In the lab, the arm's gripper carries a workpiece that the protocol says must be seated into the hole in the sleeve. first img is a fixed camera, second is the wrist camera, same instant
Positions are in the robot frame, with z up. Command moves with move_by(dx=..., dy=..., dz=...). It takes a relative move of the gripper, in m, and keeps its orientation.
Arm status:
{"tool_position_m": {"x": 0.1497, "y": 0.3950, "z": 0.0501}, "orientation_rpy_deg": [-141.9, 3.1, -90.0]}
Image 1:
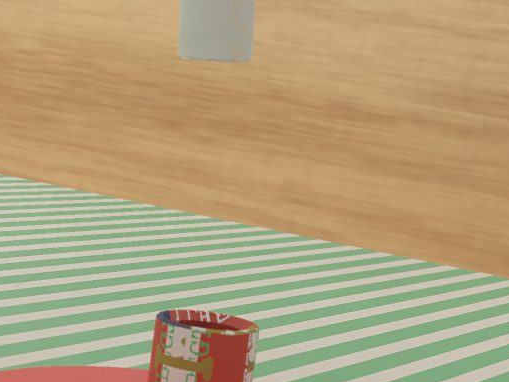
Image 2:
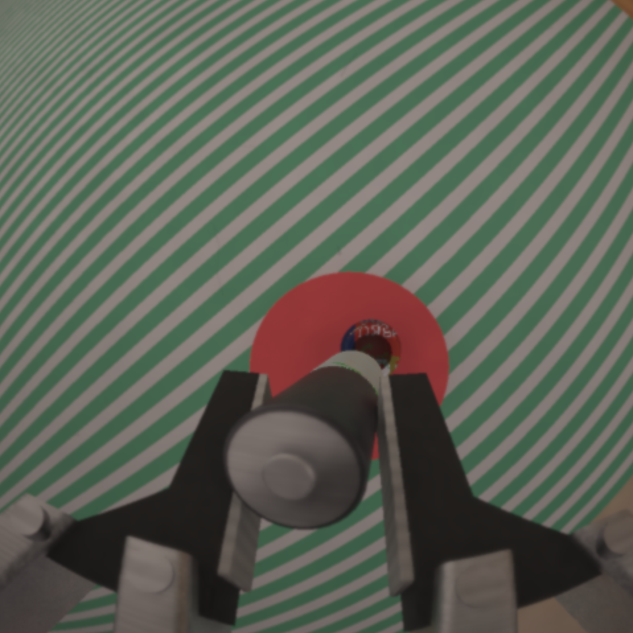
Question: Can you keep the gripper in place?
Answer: move_by(dx=0.0000, dy=0.0000, dz=0.0000)
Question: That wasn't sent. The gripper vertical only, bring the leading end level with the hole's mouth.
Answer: move_by(dx=0.0000, dy=0.0000, dz=-0.0513)
